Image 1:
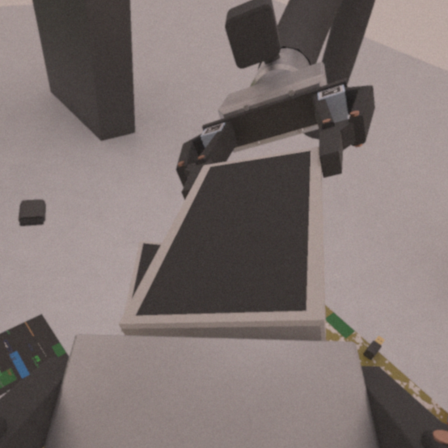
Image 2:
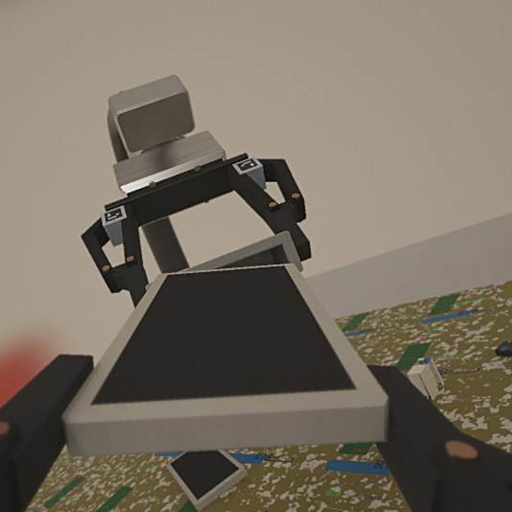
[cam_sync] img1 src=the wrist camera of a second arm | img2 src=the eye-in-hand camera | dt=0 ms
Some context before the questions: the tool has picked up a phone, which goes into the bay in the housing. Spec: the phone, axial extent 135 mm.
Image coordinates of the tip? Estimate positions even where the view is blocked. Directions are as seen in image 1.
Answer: [214, 335]
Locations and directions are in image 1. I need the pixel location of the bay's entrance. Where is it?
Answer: [214, 355]
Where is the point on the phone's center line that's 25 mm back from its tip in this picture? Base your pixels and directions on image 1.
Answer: [228, 285]
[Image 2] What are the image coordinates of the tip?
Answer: [226, 277]
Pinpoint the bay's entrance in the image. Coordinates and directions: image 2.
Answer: [225, 277]
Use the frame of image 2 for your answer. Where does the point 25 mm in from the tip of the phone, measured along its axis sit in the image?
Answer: [226, 290]
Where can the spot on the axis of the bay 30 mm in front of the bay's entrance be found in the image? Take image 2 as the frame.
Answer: [231, 276]
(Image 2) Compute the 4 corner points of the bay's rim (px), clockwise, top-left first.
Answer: [159, 291], [282, 244], [290, 264], [167, 312]
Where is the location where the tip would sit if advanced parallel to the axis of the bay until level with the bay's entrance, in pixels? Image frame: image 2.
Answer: [225, 277]
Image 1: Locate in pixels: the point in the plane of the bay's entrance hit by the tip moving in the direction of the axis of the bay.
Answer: [214, 355]
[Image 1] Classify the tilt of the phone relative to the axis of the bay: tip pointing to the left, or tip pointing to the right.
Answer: left
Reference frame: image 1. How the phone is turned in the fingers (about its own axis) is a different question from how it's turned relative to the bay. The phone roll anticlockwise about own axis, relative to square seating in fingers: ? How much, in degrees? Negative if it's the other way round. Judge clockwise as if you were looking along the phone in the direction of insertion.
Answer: 6
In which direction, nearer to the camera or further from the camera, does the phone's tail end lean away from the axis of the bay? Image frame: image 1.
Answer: further
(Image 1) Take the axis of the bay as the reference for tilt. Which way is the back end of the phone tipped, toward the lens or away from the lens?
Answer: Away from the lens
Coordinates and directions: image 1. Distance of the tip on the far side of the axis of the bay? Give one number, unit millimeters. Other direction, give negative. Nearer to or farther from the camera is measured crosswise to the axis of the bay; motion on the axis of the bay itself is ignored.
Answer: 0.0
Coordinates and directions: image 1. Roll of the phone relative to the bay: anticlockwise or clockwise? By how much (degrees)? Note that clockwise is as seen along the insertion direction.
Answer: 16 degrees clockwise
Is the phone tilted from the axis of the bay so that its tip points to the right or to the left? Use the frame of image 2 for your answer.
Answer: right
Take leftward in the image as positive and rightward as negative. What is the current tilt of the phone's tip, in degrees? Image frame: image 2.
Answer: -5°
